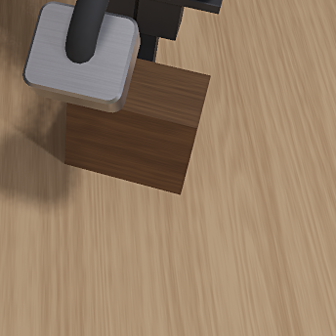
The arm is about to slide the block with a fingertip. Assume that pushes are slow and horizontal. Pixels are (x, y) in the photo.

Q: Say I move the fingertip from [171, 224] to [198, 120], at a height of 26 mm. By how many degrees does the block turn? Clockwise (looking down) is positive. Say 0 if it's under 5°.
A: -48
